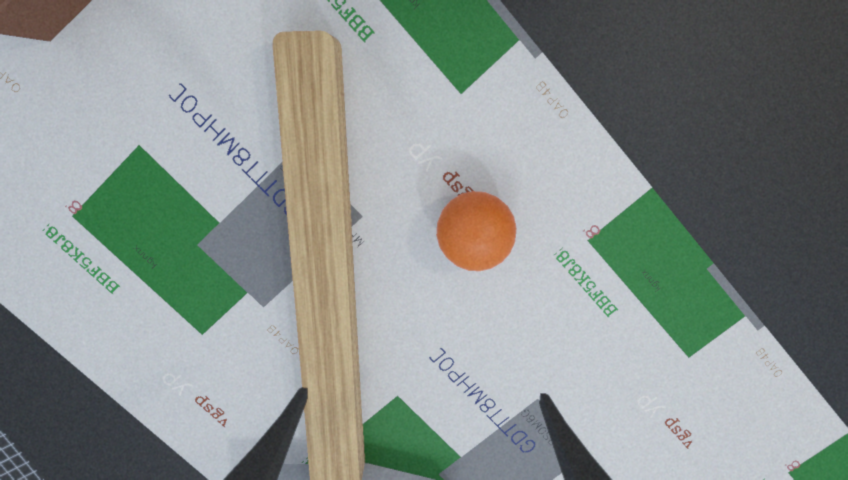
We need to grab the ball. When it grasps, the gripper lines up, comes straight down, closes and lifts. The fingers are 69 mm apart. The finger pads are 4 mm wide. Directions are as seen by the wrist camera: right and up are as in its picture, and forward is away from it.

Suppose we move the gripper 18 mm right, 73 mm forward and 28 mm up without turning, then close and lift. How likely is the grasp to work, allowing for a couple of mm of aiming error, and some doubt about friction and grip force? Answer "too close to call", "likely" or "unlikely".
unlikely

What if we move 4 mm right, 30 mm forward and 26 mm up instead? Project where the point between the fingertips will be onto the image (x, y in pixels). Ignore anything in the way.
[436, 296]

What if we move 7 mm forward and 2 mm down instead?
[423, 396]

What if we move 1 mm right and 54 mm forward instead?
[425, 356]

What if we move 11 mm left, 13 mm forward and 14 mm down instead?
[387, 427]
